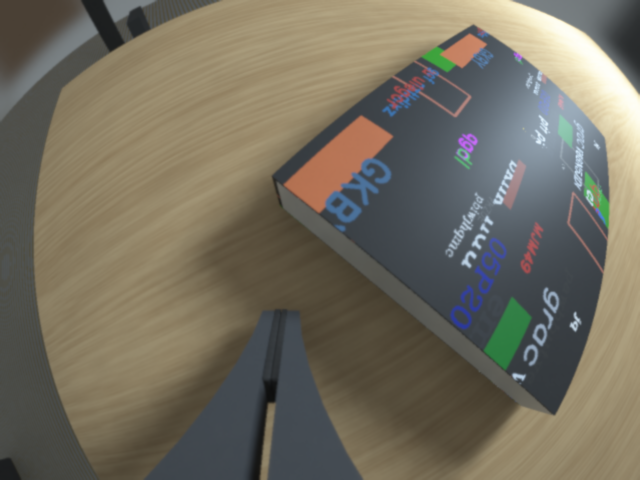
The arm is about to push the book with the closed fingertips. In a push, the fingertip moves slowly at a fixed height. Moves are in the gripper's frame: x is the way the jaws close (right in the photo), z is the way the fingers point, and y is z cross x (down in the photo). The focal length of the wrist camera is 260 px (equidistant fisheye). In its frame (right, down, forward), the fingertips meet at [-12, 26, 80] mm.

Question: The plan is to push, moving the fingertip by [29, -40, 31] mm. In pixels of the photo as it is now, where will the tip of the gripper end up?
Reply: [361, 182]

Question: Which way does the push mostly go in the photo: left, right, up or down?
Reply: up

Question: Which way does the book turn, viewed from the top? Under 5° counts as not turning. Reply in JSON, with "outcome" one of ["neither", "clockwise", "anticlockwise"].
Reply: {"outcome": "clockwise"}

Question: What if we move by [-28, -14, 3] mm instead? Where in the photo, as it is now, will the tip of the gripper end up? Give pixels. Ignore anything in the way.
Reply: [197, 277]

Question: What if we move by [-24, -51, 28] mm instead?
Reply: [219, 157]
